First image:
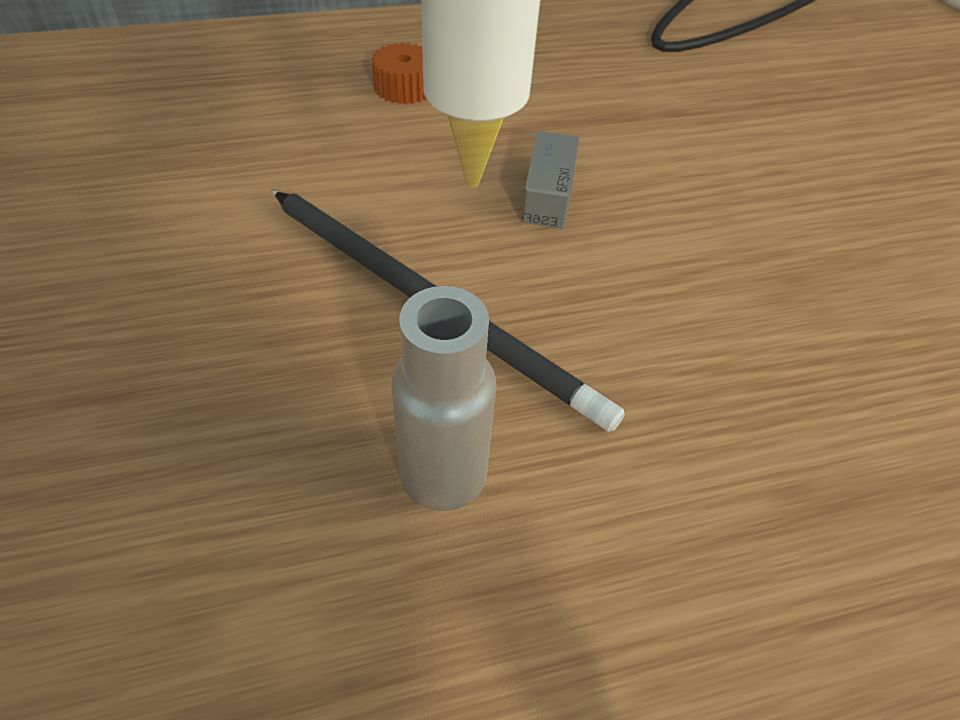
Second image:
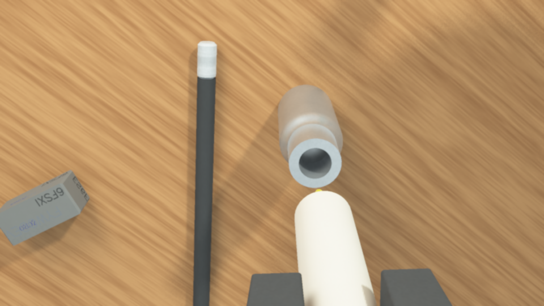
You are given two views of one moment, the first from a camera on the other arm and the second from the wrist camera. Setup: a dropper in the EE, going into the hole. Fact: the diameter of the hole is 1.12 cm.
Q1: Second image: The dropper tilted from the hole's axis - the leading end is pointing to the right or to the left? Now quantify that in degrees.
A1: 0 deg

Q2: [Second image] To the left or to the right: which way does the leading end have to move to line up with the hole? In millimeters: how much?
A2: 1 mm right

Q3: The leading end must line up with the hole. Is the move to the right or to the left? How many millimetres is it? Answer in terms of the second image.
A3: 1 mm right

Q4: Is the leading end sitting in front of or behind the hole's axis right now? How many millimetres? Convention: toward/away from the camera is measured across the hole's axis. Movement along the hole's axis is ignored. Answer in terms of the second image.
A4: 5 mm in front

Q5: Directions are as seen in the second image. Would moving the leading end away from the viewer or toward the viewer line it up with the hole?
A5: Away

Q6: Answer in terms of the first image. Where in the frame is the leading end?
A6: (472, 183)

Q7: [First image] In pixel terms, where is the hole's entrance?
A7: (444, 318)

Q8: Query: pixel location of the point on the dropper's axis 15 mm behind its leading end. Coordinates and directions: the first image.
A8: (476, 97)

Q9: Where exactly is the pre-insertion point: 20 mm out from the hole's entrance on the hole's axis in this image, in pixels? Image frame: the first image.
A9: (444, 243)

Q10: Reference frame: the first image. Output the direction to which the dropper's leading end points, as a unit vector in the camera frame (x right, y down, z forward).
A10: [-0.05, 0.62, 0.79]

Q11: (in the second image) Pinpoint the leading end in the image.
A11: (318, 192)

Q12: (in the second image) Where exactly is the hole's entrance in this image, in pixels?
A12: (315, 163)

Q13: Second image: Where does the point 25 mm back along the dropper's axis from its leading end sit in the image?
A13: (325, 232)

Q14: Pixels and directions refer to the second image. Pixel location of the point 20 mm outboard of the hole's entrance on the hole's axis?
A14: (319, 186)

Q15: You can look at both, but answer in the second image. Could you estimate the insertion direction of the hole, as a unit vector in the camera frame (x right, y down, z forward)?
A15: [0.00, -0.34, 0.94]

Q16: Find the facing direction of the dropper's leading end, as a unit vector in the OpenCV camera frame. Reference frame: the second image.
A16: [0.00, -0.34, 0.94]

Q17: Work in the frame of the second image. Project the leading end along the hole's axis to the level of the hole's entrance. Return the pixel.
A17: (311, 151)

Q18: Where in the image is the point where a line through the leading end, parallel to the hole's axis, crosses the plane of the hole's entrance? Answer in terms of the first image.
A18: (466, 324)

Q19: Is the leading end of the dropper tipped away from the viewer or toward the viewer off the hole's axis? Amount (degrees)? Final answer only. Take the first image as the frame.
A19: 0 deg

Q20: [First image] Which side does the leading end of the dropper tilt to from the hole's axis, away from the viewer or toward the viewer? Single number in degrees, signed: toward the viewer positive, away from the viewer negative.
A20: 0

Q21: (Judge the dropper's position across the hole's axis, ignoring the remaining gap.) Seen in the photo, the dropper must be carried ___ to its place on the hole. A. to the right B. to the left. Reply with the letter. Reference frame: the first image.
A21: B

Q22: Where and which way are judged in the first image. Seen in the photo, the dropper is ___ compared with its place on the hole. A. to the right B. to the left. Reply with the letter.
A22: A
